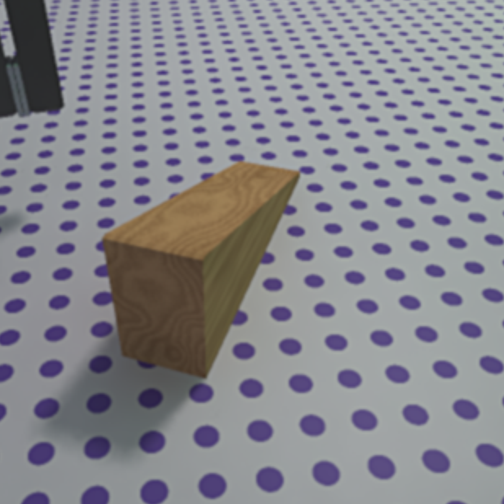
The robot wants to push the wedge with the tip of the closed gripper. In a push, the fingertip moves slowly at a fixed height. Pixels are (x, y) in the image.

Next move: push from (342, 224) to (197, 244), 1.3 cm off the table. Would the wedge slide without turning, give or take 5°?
No
